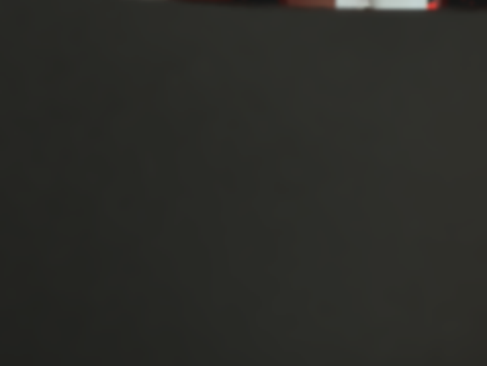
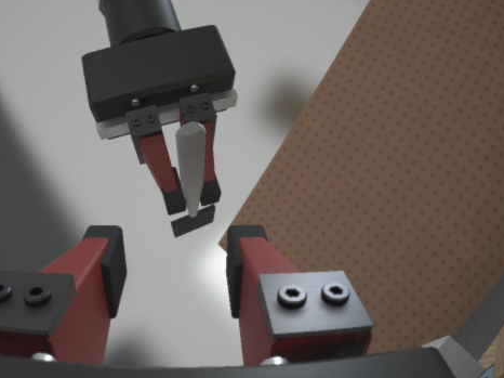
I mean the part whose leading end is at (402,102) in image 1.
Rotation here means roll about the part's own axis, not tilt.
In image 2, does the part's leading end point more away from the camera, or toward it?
Toward
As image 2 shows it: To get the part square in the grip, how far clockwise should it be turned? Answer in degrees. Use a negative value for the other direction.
7
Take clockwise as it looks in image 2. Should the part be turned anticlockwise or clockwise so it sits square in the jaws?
Clockwise
